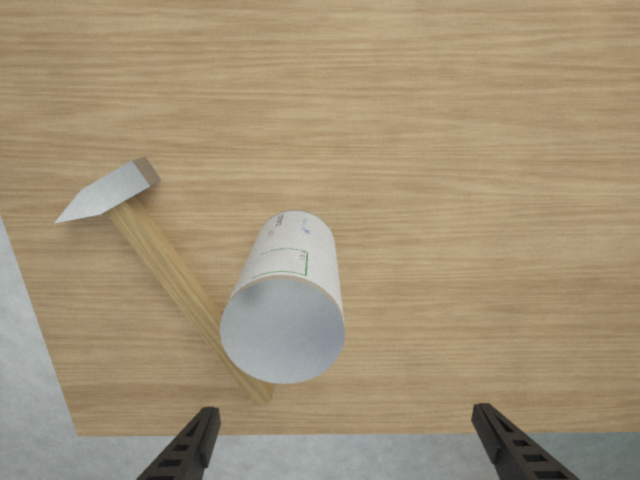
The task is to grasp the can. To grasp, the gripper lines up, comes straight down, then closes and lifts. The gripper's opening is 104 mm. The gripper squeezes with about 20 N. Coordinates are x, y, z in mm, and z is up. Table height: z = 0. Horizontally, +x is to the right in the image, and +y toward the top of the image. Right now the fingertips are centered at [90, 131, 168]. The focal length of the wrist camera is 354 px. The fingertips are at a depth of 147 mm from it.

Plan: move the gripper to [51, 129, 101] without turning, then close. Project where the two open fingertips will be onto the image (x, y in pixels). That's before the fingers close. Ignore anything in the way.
[184, 325] and [360, 323]

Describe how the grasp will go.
It's held firmly, and lifts cleanly.

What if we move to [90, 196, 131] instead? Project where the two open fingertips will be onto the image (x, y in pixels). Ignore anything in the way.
[227, 237] and [460, 234]

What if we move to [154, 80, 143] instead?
[363, 447] and [558, 445]
